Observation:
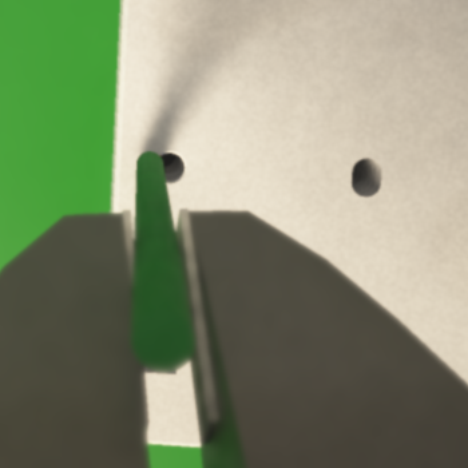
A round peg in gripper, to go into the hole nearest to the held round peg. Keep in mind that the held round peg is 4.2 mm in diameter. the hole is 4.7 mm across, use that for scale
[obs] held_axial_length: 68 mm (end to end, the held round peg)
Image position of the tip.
x=149, y=164
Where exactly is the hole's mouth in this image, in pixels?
x=170, y=167
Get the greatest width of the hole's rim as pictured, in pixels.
30 px
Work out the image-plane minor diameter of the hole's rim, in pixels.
29 px
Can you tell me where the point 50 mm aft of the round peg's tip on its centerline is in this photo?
x=156, y=258
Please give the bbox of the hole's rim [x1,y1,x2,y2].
[155, 152, 185, 181]
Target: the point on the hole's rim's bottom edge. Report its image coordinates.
x=170, y=182
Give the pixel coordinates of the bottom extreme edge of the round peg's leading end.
x=149, y=177
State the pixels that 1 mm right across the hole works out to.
6.4
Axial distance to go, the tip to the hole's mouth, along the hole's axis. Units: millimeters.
Hard to tell when looking along the axis: about 0 to 5 mm. A side view would settle it.
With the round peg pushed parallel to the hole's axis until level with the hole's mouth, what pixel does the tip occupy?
x=148, y=162
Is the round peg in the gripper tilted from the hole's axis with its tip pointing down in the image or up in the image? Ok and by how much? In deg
0 degrees
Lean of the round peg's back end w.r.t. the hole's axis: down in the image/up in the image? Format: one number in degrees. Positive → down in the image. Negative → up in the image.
0
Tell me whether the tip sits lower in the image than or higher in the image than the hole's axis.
higher
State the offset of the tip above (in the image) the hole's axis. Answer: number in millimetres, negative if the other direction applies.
+0.7
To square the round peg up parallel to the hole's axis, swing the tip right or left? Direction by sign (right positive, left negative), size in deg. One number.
-3
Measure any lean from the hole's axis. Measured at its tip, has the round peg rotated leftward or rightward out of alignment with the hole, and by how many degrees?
Rightward, 3°
